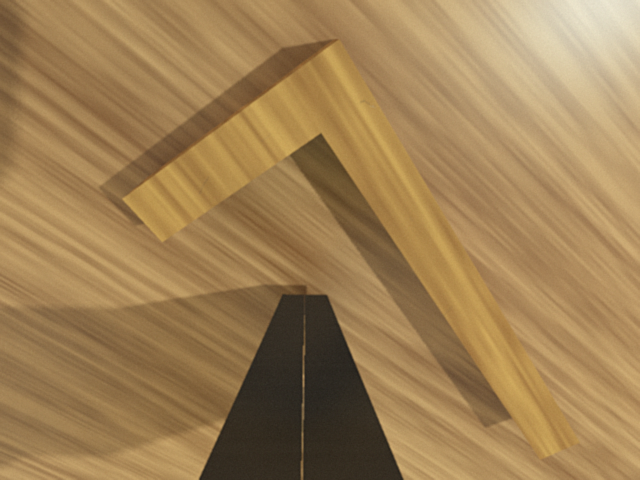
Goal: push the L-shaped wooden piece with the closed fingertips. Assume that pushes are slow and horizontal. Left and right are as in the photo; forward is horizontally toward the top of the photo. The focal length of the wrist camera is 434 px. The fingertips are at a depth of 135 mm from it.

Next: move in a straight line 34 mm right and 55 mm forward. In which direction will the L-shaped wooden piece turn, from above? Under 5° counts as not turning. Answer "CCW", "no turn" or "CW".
CW
